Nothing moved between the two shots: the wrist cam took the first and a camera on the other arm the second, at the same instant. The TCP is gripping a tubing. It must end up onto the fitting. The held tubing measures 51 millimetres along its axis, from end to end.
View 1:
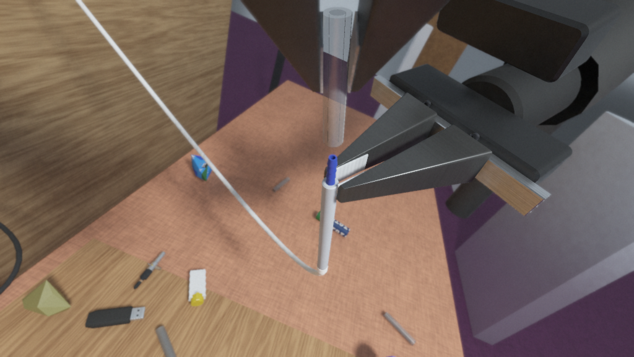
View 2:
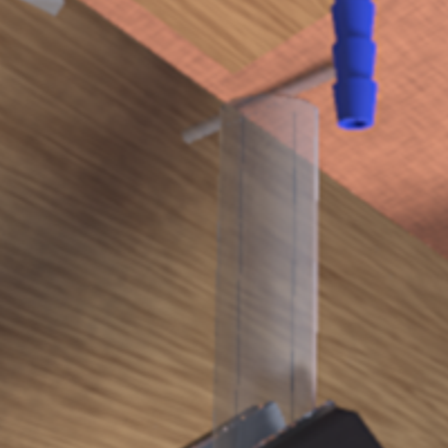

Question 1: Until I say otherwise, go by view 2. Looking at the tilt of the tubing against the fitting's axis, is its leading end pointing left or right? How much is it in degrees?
Right, 1 degree

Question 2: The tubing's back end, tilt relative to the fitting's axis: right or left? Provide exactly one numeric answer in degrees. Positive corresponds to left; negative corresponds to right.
1

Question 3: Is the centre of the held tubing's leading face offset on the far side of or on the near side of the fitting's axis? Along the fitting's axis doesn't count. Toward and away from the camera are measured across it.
Near side
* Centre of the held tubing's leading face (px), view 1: (333, 140)
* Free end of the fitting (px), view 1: (332, 157)
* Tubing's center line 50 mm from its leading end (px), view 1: (337, 17)
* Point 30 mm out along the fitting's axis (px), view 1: (338, 95)
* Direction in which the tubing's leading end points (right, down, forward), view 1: [0.01, 0.64, 0.76]
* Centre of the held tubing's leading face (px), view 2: (269, 108)
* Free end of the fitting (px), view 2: (355, 124)
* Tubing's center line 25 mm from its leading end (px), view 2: (264, 382)
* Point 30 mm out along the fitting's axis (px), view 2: (362, 436)
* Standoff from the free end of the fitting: 0.3 mm
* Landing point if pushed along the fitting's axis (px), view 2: (269, 104)
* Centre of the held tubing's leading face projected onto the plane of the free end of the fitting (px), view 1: (333, 141)
